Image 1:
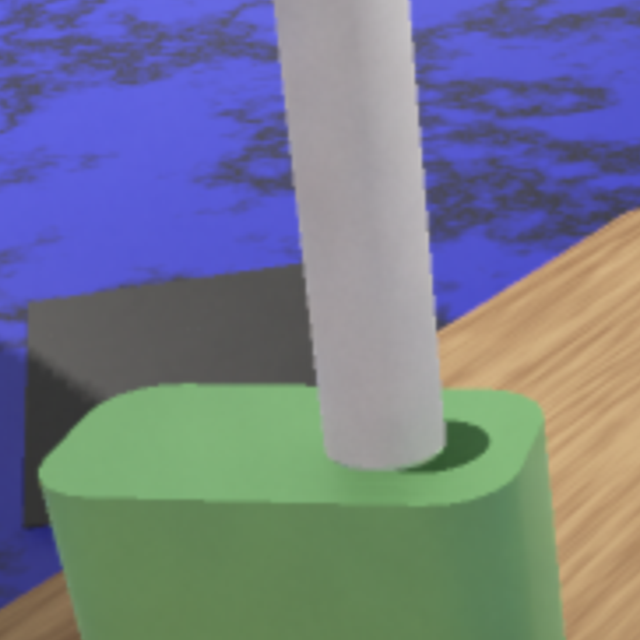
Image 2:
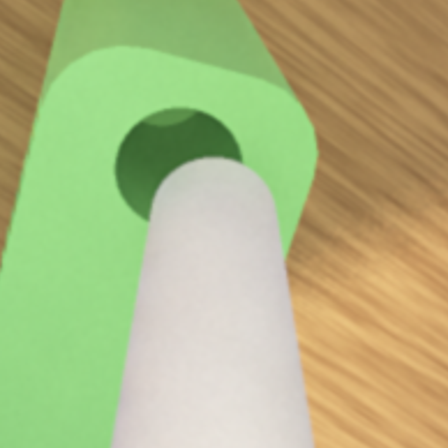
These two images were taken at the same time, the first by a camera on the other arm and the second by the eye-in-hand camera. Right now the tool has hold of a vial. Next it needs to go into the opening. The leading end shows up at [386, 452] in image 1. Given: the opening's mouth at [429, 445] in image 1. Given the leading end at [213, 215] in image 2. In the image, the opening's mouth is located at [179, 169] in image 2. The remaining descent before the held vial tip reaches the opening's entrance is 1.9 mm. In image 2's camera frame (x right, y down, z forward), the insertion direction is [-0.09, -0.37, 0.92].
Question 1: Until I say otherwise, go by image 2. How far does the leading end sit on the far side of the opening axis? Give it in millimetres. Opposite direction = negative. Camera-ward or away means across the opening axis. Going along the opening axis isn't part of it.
6.9

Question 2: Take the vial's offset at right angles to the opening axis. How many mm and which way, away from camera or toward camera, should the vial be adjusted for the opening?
6.9 mm toward the camera.

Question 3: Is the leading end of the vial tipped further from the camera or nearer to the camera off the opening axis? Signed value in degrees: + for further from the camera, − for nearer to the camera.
3

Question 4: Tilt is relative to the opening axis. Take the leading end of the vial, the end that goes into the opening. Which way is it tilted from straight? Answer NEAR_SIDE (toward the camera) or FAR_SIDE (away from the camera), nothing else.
FAR_SIDE

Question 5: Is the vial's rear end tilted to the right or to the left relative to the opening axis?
Left

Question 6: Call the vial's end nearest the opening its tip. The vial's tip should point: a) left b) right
a
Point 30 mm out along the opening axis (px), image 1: [403, 248]
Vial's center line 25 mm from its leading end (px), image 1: [369, 279]
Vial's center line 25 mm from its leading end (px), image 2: [213, 289]
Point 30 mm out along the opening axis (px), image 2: [196, 260]
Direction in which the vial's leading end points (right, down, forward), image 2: [0.01, -0.33, 0.94]
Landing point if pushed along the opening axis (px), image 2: [212, 210]
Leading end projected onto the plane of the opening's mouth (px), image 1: [387, 464]

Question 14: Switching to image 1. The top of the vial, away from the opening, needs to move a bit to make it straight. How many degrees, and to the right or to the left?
3° to the left
